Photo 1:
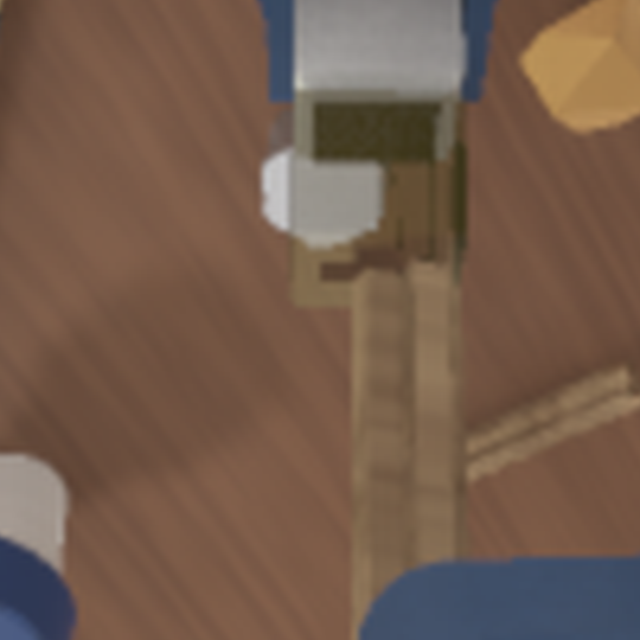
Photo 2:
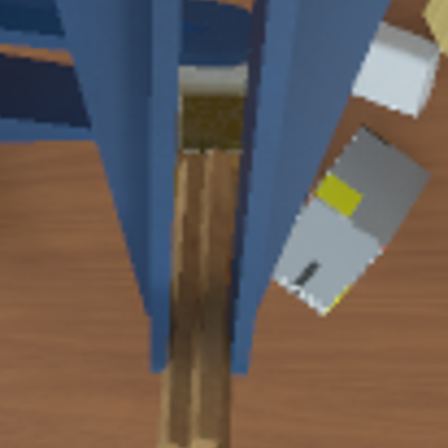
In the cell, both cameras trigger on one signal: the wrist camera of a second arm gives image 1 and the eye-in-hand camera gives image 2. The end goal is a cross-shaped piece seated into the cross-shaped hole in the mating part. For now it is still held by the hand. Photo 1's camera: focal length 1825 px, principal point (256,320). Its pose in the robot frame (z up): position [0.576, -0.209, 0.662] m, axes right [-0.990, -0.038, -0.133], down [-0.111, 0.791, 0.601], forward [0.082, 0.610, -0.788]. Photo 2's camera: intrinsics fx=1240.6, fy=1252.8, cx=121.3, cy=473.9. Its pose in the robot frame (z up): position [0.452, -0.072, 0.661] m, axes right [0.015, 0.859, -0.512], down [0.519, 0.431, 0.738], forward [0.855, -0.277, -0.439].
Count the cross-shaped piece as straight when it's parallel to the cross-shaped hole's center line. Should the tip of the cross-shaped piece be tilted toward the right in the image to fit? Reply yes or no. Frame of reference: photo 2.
no
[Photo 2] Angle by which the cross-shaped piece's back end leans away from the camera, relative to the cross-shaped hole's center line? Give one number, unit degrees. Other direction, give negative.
0
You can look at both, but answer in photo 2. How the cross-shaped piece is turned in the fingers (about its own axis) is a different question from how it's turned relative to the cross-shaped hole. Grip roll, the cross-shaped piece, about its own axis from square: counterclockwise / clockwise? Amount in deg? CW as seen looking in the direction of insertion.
24° clockwise
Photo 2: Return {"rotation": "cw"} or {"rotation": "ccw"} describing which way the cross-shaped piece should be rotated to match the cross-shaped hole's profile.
{"rotation": "ccw"}
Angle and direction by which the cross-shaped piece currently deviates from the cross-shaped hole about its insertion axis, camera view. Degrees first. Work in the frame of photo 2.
24° clockwise
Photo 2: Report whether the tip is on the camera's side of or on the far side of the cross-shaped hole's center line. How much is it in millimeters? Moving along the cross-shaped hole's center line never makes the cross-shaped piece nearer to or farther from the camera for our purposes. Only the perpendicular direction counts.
2.3 mm to the camera's side
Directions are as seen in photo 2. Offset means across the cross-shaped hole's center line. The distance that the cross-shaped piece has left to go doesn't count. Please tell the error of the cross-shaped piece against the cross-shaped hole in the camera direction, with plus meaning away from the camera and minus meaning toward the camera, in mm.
-2.3 mm
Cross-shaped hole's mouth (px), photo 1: (376,271)
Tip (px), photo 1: (406,282)
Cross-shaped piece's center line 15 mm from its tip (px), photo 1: (409,466)
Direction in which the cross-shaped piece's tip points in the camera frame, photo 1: [0.02, -0.90, 0.44]
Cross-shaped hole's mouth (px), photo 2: (215,178)
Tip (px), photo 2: (209,171)
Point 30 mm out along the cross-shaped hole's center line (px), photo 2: (217,334)
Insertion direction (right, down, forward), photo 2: [0.04, -0.79, 0.61]
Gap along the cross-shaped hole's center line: 1.4 mm
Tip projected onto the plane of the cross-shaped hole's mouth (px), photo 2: (209,164)
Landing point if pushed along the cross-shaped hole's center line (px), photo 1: (406,266)
